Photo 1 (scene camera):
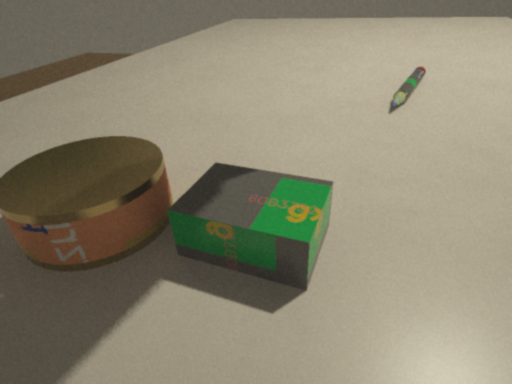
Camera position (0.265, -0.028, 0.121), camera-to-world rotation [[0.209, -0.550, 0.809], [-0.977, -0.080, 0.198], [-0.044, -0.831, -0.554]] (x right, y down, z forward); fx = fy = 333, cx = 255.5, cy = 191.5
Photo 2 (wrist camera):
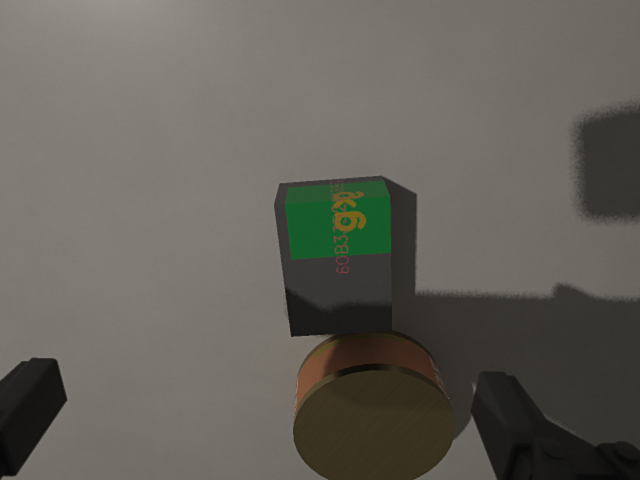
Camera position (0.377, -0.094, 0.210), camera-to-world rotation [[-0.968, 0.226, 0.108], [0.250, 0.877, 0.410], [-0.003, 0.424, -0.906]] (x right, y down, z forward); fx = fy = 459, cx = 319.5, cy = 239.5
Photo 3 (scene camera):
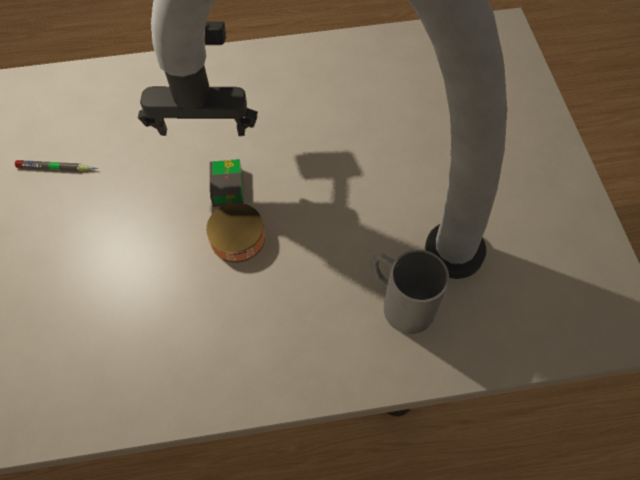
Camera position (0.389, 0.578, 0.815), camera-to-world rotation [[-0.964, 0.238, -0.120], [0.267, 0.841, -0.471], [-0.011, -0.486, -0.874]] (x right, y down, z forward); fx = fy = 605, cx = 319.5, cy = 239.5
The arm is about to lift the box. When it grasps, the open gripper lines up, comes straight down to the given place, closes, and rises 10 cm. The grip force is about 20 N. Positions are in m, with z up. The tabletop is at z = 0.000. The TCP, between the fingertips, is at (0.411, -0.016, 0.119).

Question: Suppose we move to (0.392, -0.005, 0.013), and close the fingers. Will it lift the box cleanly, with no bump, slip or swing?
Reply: Yes.
